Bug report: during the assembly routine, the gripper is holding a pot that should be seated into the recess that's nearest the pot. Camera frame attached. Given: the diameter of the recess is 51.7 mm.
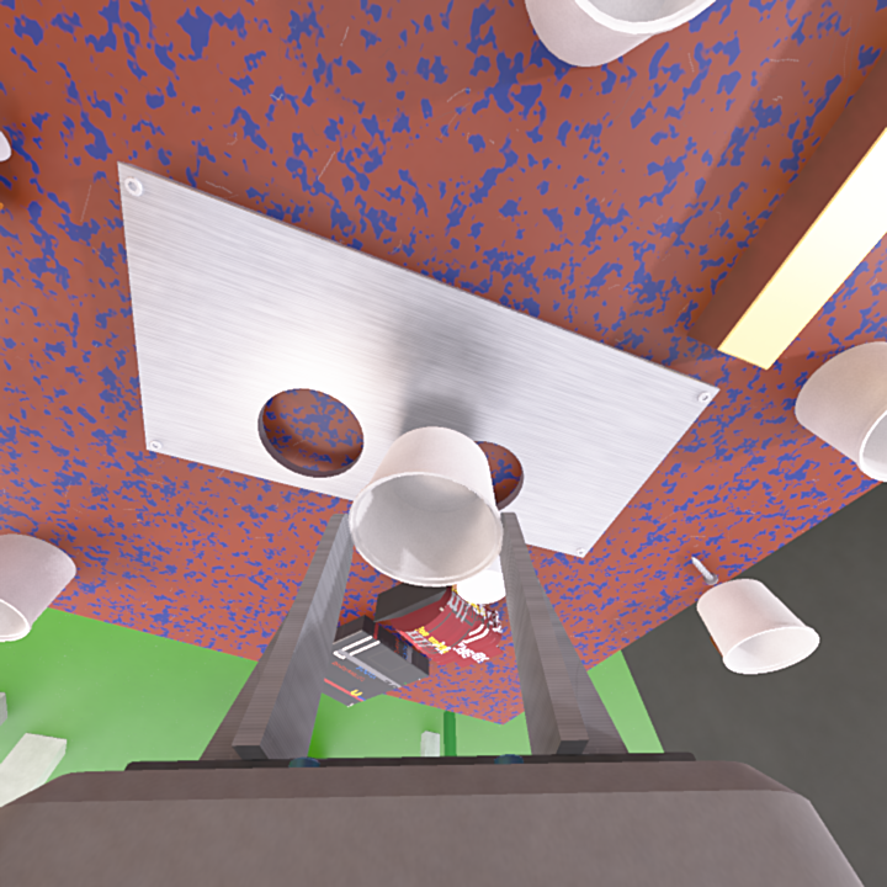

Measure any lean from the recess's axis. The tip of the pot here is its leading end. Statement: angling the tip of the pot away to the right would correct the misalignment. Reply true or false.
false
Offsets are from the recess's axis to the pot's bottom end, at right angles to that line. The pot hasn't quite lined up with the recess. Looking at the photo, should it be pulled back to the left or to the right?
It should be pulled back to the right.
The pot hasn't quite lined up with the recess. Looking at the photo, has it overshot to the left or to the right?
It has overshot to the left.
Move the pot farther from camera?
Yes
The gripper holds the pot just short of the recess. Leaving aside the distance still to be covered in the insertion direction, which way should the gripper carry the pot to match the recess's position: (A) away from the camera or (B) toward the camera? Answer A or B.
A
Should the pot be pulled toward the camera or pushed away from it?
pushed
